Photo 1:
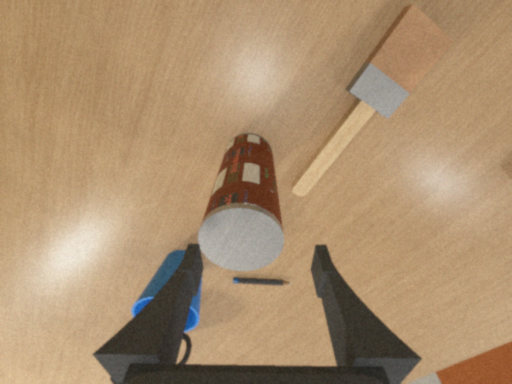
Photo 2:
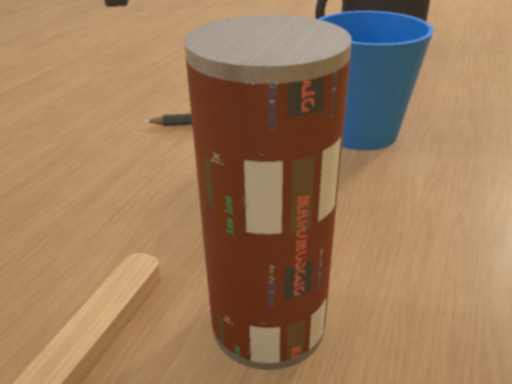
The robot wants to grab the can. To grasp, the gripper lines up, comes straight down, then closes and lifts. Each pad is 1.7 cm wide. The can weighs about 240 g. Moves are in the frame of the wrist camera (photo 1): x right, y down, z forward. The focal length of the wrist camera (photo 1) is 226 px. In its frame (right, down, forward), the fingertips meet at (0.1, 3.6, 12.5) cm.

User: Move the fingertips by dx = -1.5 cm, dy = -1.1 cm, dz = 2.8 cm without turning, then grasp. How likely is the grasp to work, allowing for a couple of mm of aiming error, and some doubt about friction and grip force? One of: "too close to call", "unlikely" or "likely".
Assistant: too close to call

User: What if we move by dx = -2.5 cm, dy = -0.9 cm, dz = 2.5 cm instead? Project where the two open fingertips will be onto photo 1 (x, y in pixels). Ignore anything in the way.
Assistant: (173, 232) and (266, 233)

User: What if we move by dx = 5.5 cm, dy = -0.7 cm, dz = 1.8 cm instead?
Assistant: (295, 237) and (392, 238)
